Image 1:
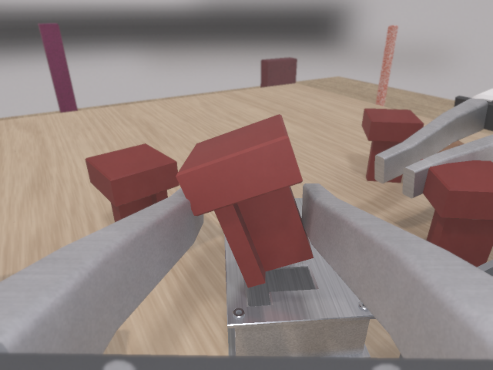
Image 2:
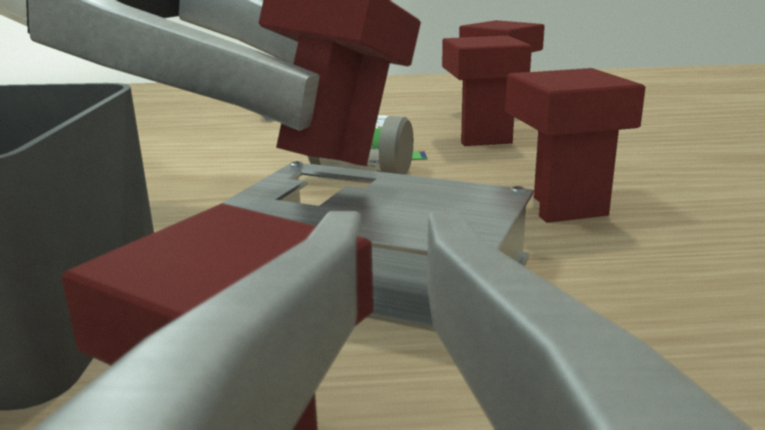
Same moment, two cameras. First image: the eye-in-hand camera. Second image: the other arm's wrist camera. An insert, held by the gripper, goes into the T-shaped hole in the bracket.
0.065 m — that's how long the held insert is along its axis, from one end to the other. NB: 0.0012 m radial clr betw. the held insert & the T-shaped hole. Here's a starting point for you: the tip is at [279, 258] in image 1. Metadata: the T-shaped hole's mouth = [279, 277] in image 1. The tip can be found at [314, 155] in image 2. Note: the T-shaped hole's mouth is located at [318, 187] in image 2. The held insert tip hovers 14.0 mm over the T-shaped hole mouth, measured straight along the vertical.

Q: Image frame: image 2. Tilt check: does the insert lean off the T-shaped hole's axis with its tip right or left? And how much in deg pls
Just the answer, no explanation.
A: 16 degrees left

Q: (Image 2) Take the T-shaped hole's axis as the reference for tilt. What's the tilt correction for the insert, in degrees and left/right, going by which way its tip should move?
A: 16° right

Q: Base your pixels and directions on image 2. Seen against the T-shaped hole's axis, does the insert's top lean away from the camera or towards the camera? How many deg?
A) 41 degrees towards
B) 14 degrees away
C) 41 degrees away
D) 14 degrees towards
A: B

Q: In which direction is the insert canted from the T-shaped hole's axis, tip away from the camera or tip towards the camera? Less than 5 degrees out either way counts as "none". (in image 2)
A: towards

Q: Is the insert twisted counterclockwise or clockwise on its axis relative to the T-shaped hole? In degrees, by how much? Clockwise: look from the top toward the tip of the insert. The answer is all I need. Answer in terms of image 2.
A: 5 degrees clockwise
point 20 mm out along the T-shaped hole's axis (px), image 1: [280, 246]
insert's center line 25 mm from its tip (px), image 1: [263, 216]
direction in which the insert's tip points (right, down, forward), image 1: [0.34, 0.88, 0.34]
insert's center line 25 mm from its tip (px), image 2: [326, 95]
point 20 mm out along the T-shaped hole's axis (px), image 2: [315, 141]
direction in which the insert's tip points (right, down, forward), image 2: [-0.22, 0.97, 0.11]
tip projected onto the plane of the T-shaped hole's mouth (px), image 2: [316, 186]
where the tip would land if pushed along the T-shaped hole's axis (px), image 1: [278, 279]

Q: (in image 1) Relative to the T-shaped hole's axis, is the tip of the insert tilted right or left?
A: right

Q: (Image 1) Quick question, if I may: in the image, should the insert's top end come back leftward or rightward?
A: It should come back 20° rightward.

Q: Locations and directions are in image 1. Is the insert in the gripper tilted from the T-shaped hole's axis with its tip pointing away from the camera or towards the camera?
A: towards
